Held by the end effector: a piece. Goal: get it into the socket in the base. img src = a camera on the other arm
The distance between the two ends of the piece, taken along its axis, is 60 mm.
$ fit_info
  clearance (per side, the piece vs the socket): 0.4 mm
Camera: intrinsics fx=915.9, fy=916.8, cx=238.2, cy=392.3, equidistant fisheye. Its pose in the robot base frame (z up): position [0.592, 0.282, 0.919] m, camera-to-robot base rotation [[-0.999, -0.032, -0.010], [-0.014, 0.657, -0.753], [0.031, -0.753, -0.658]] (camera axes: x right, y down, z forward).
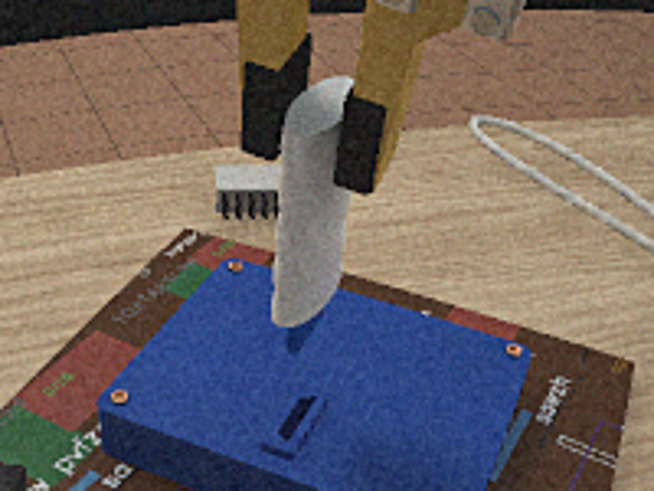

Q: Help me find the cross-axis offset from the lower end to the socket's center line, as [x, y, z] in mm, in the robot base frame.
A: [-0.1, 0.0, 0.0]
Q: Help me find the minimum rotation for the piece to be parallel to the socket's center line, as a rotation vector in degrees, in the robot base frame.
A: [5, 0, 0]
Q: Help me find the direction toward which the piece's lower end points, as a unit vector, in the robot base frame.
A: [-0.01, -0.08, -1.00]
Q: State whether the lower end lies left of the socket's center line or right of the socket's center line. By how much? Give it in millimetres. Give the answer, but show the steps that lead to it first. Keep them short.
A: Lower end at (303, 334), socket at (295, 416)
Gap along the axis ≈ 26.0 mm
Pushed straight in, it lands at (295, 416)
Its miss has a component of 0.4 px left
Scale that way ≈ 3.97 px/mm
Offset = 0.4 / 3.97 = 0.1 mm
So: left, 0.1 mm
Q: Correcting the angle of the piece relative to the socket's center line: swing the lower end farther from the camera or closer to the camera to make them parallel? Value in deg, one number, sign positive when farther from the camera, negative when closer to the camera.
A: -5
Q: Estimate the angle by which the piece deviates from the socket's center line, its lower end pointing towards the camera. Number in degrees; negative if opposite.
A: -5
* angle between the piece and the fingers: 12°
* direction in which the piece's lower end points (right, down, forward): [-0.02, 0.70, 0.72]
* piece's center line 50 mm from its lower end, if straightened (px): (320, 139)
